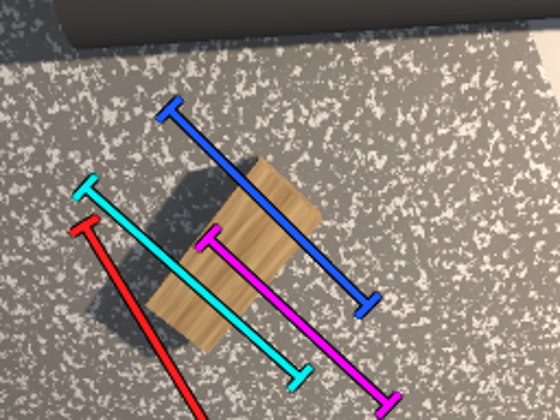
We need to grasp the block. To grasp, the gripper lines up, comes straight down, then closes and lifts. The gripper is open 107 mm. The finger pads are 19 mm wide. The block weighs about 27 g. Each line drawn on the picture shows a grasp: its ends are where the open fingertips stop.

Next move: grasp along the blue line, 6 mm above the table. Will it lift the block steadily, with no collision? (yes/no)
yes
